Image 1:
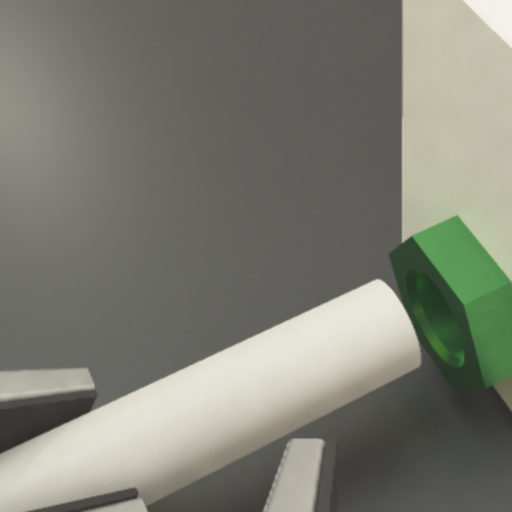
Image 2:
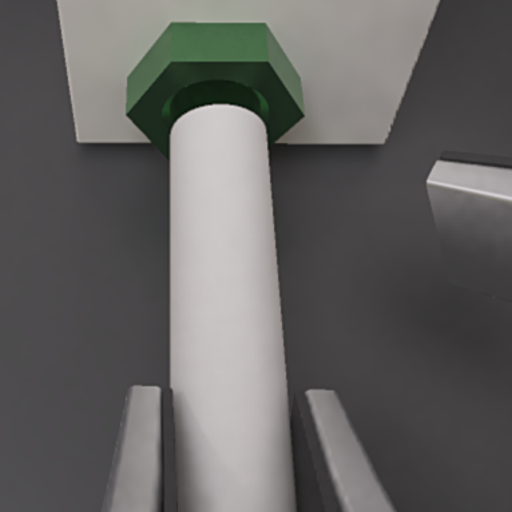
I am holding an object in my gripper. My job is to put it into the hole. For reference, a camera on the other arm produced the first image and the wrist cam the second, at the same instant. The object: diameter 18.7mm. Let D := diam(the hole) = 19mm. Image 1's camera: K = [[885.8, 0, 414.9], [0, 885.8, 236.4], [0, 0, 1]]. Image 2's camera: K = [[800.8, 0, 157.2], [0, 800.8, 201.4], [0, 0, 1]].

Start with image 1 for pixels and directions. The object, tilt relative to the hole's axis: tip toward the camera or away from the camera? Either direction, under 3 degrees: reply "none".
none
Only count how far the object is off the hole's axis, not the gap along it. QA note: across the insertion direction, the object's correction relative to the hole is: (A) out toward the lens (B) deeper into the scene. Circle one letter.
B
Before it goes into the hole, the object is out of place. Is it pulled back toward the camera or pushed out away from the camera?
Pulled back
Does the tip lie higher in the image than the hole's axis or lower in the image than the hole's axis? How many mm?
2 mm higher
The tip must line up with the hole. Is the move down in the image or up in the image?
down
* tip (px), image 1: (396, 323)
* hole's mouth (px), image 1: (434, 317)
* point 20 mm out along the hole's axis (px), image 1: (345, 361)
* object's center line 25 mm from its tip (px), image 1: (278, 381)
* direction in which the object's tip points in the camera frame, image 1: [0.86, -0.39, 0.33]
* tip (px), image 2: (218, 135)
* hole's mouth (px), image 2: (215, 115)
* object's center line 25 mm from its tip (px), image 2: (222, 245)
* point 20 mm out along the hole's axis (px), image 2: (218, 195)
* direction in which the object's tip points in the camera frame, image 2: [0.01, -0.84, 0.55]
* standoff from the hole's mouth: 9 mm
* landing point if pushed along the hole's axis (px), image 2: (216, 101)
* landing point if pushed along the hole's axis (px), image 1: (435, 304)
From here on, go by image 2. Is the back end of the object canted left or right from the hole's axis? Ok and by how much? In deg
0 degrees
